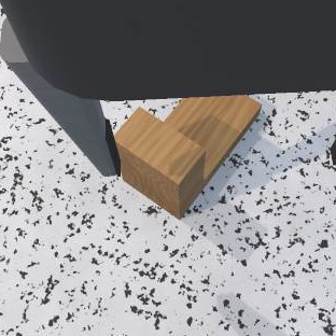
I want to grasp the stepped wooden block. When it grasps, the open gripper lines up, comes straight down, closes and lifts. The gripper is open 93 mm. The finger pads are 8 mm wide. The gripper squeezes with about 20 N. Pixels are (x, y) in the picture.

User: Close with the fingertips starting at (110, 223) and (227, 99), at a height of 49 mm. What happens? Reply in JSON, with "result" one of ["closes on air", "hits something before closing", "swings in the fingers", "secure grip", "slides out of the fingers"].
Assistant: {"result": "secure grip"}
